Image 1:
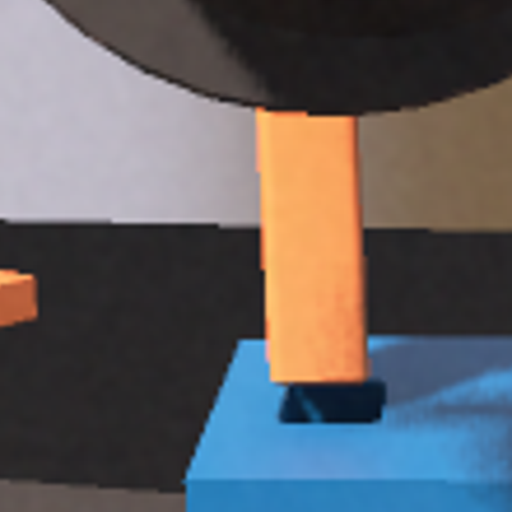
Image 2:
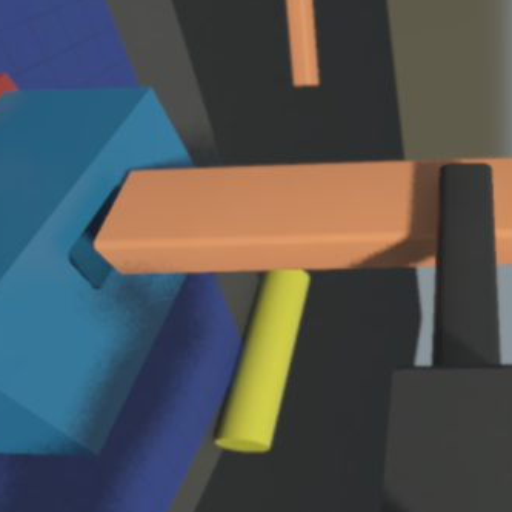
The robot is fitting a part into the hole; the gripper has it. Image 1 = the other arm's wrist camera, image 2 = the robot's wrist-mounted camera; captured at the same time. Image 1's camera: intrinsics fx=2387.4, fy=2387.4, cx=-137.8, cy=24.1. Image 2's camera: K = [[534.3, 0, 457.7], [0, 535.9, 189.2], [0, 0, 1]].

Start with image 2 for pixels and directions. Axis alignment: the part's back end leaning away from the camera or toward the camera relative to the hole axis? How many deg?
1° away
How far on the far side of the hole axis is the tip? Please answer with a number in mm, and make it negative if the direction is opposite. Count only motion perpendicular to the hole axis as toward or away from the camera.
0.2
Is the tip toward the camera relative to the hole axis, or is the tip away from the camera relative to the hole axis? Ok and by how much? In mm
0.2 mm away
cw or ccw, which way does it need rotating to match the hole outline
cw
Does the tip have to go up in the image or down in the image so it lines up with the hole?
down
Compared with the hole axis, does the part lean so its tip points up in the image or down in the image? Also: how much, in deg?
1° down
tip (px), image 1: (317, 368)
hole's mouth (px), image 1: (333, 400)
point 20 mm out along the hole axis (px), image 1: (326, 259)
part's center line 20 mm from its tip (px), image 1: (310, 227)
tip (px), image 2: (126, 221)
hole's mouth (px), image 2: (109, 235)
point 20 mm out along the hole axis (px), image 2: (188, 235)
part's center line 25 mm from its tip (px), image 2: (226, 218)
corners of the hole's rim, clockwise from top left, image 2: (119, 182), (144, 218), (99, 292), (66, 257)
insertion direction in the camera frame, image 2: [-1.00, 0.01, 0.07]
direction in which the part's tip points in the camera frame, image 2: [-1.00, 0.03, 0.05]
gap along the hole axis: 4.0 mm
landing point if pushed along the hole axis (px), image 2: (111, 221)
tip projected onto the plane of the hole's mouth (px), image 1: (318, 395)
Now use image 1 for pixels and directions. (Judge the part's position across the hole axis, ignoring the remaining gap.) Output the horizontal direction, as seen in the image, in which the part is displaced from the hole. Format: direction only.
left
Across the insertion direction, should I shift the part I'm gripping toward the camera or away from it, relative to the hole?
I should shift it toward the camera.
